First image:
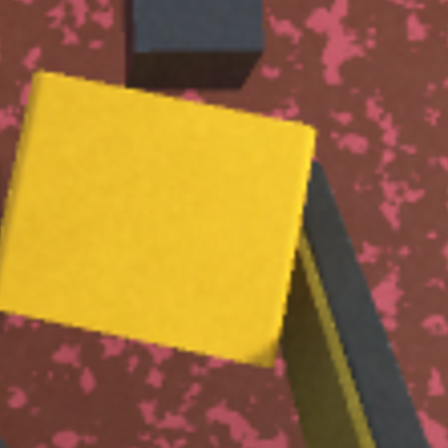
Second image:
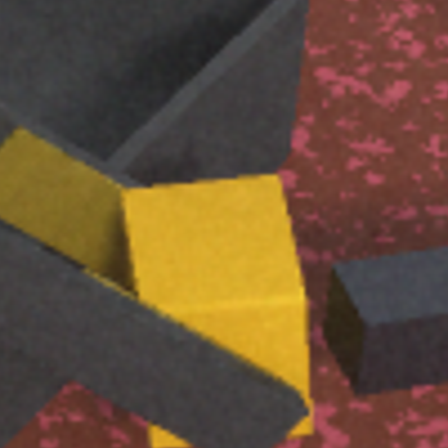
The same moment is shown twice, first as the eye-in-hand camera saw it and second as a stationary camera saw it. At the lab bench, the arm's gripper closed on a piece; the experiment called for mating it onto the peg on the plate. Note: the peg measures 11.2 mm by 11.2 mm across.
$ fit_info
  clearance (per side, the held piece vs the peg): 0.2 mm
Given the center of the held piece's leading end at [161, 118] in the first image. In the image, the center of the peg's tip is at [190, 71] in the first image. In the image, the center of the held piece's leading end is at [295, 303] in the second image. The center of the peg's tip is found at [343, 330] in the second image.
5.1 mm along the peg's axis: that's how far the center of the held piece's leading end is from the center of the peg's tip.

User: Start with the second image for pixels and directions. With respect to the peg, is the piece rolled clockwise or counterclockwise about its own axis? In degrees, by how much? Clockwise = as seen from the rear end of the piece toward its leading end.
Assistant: 0°

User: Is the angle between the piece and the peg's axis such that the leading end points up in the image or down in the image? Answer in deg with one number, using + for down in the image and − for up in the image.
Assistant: 3

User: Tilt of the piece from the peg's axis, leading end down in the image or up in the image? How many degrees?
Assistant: down, 3°

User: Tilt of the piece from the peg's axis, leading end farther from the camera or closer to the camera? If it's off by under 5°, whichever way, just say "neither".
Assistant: closer

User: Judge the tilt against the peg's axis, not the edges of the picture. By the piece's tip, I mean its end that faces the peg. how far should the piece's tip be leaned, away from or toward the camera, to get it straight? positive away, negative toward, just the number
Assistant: +14°

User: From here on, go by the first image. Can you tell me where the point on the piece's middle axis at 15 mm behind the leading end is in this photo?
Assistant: [127, 285]

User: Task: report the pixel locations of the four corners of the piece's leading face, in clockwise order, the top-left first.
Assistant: [33, 68], [320, 127], [260, 156], [39, 111]

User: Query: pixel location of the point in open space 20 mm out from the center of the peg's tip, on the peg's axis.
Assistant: [199, 290]

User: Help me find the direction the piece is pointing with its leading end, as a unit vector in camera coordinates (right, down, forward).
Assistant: [0.21, -0.97, 0.11]

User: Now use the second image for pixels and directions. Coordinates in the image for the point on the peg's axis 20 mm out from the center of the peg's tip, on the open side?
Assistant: [181, 354]

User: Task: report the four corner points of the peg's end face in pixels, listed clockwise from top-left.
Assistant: [331, 263], [366, 325], [355, 397], [321, 334]

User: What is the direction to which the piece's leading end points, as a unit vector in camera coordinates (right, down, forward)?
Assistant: [0.99, -0.11, -0.10]

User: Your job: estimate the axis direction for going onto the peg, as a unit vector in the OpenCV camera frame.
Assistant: [0.98, -0.13, 0.14]

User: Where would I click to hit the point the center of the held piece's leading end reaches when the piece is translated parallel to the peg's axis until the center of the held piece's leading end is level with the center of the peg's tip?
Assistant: [336, 297]

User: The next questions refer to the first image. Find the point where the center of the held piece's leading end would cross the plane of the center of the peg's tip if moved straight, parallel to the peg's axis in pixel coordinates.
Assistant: [159, 63]

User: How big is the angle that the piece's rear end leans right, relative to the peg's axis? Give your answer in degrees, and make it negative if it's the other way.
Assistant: -13

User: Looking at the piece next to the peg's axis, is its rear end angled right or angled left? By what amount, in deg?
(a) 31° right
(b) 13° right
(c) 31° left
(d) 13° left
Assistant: d
